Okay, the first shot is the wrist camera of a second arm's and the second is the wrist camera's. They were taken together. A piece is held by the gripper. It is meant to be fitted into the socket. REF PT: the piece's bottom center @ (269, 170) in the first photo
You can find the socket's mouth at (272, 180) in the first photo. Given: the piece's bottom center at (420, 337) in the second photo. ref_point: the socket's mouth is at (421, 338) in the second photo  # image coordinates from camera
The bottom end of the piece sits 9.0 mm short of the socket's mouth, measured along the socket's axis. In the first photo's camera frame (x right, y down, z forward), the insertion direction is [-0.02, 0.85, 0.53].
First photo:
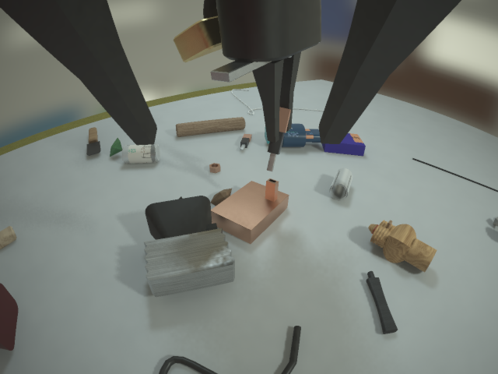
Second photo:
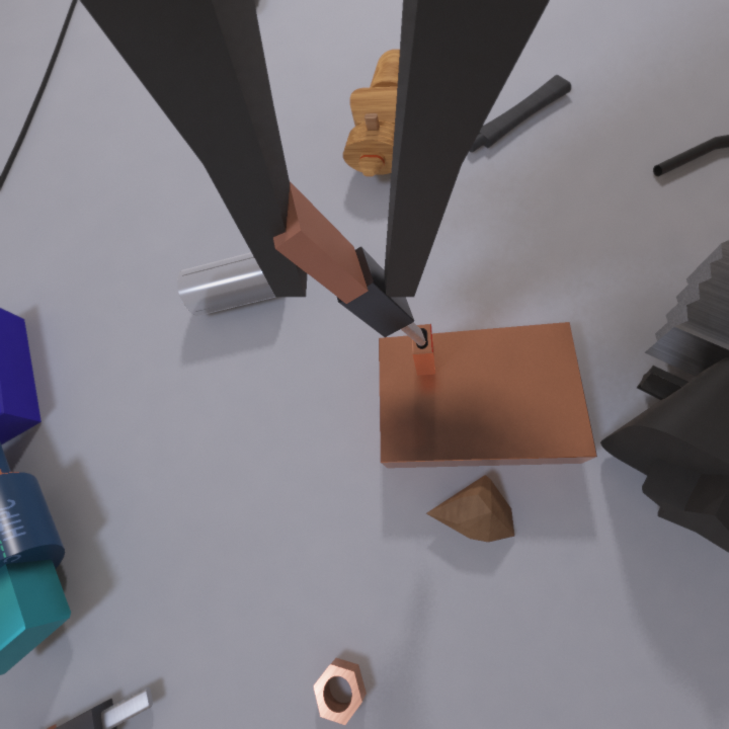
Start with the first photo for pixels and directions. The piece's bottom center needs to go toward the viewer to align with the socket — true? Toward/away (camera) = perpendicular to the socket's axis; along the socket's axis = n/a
Yes
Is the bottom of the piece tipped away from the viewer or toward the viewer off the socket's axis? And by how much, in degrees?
Toward, 17°
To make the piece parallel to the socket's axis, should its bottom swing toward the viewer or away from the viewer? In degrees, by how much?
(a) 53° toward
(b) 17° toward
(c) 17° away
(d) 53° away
c
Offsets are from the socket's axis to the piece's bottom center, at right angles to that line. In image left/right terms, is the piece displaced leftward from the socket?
Yes
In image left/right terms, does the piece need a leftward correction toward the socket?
No
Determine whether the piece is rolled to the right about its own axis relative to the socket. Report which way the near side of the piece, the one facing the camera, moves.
Yes
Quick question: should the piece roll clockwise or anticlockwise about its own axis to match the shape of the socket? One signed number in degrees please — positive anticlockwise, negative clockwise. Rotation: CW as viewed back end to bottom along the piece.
-16
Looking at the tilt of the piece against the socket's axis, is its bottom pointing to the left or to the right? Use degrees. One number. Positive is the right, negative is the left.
-9
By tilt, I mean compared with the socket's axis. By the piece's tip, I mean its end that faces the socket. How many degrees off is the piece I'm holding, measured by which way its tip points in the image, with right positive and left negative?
-9°
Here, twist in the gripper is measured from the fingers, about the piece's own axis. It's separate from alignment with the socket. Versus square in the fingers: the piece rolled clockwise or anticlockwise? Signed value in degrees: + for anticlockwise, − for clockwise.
16
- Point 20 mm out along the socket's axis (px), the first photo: (274, 160)
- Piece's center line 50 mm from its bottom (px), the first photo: (282, 115)
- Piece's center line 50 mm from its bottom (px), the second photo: (306, 235)
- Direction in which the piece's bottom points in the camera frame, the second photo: [0.51, 0.30, 0.81]
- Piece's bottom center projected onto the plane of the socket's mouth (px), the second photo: (422, 349)
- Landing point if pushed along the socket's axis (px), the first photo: (269, 179)
